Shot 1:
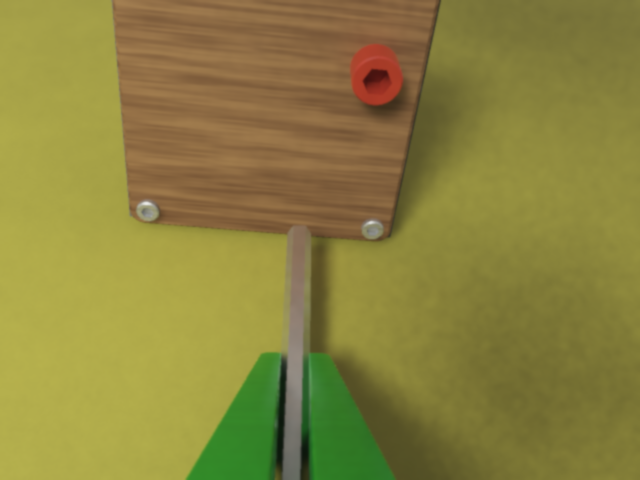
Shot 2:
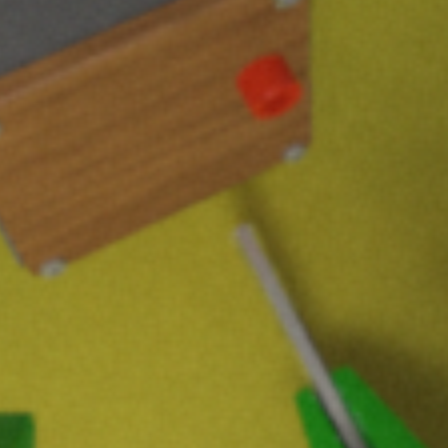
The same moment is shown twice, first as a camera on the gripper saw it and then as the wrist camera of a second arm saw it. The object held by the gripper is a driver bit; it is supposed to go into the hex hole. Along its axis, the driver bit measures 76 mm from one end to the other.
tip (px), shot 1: [299, 232]
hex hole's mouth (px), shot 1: [377, 82]
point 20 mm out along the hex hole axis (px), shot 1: [385, 120]
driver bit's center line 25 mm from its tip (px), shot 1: [297, 304]
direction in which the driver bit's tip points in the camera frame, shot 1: [0.00, -0.66, 0.75]
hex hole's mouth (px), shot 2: [278, 103]
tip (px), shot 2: [240, 228]
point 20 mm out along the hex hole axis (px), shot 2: [323, 181]
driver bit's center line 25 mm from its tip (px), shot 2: [290, 323]
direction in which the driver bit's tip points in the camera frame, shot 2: [-0.47, -0.84, 0.26]
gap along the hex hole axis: 0.7 cm
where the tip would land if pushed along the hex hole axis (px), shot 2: [227, 205]
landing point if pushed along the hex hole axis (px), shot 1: [299, 217]

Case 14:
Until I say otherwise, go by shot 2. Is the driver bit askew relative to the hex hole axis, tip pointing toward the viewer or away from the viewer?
toward

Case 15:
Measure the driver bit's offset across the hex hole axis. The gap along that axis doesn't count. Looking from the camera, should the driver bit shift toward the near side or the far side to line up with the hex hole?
Near side

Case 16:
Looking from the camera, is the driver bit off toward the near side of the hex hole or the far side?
Far side

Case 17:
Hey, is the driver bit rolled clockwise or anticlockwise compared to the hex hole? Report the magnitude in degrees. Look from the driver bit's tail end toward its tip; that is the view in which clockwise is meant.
4 degrees anticlockwise
